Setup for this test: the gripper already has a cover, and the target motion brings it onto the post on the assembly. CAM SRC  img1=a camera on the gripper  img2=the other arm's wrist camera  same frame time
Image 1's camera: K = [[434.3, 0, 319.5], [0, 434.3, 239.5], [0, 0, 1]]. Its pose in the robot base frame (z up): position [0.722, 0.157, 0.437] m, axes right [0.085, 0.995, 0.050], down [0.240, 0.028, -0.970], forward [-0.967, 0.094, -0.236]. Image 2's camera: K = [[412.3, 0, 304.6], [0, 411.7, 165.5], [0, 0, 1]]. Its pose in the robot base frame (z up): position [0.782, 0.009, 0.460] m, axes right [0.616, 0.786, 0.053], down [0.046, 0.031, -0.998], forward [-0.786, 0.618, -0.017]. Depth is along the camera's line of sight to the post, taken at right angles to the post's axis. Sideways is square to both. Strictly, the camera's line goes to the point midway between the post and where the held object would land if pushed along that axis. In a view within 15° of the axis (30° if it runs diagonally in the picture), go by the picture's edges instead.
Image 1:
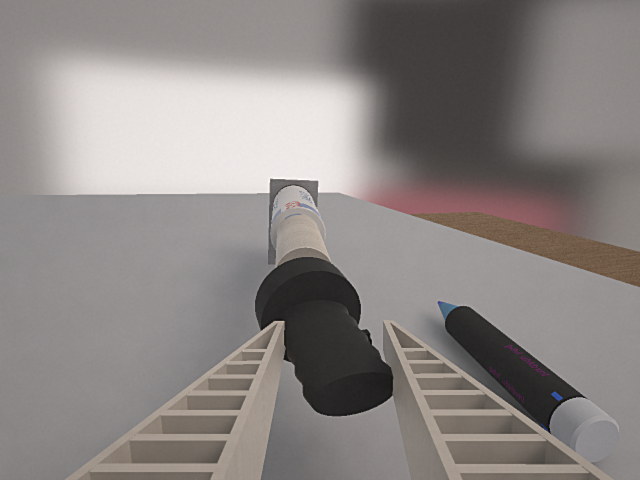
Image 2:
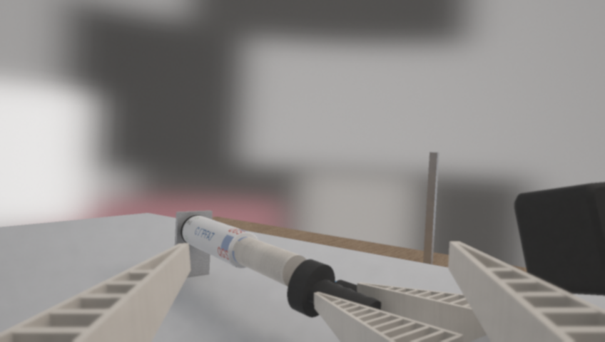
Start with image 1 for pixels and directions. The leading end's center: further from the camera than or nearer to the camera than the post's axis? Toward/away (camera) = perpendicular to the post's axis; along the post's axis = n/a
further

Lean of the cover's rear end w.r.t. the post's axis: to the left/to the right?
right

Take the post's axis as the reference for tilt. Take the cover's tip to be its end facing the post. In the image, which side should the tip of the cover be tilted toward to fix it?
Right

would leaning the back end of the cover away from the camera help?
no

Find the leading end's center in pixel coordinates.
(302, 301)

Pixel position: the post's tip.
(304, 276)

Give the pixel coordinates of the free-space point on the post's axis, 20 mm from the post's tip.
(308, 297)

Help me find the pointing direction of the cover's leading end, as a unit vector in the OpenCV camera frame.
[-0.29, -0.32, 0.90]

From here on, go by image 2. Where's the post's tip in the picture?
(296, 271)

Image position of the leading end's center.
(304, 284)

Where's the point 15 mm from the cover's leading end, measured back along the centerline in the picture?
(323, 292)

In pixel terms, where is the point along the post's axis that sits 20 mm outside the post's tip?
(316, 280)

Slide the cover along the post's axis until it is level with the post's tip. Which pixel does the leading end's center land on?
(294, 280)

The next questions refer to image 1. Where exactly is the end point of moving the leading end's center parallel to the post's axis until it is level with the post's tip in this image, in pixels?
(301, 290)
